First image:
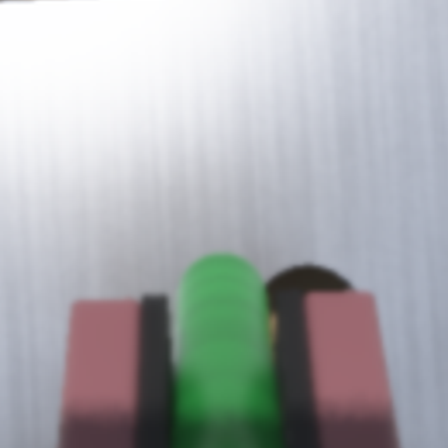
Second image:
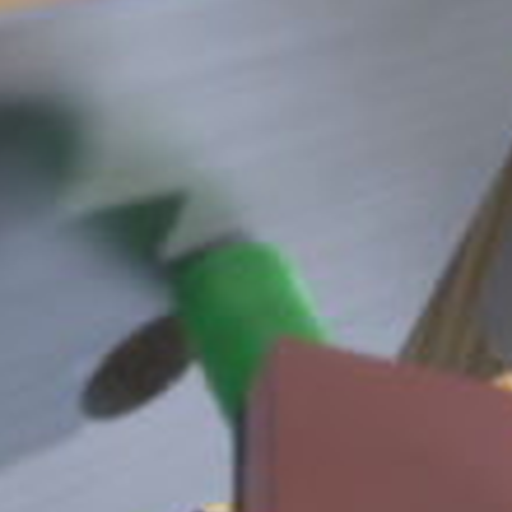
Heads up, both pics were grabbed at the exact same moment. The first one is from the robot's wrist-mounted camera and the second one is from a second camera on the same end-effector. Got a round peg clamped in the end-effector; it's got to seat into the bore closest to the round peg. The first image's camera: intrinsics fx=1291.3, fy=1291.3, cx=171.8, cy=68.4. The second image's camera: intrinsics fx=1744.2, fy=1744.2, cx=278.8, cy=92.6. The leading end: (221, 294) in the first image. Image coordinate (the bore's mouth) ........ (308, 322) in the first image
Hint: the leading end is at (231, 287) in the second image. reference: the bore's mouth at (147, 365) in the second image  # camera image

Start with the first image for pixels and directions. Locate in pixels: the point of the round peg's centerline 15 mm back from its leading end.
(224, 366)
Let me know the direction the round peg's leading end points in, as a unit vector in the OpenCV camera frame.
[0.02, -0.23, 0.97]
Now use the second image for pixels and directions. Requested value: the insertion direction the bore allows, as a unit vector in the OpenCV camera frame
[-0.60, -0.64, 0.47]
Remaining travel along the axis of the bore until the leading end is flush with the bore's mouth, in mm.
1 mm
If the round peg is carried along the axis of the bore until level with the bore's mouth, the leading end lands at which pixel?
(218, 271)
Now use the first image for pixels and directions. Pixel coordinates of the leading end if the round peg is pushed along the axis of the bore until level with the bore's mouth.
(221, 293)
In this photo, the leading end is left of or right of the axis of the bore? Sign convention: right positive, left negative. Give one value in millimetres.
-8
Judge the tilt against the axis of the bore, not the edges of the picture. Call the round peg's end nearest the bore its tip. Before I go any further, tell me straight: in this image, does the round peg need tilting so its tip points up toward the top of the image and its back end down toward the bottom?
No
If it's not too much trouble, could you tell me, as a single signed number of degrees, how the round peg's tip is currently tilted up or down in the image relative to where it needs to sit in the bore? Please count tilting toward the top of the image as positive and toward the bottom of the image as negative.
+18°
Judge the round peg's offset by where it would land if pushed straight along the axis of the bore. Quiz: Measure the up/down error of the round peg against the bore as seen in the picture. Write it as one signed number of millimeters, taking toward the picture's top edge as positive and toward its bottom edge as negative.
+3 mm
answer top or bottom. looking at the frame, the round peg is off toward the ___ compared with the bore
top
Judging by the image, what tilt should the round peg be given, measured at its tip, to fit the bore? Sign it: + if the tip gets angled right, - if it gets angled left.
-2°
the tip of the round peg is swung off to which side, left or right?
right
